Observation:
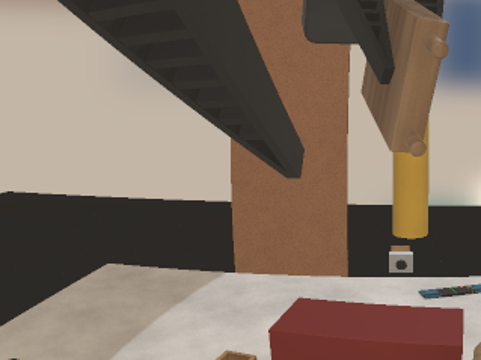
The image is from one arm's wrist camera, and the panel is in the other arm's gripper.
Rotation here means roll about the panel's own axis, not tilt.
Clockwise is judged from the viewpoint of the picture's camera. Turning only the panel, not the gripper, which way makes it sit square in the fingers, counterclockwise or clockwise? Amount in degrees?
4° counterclockwise
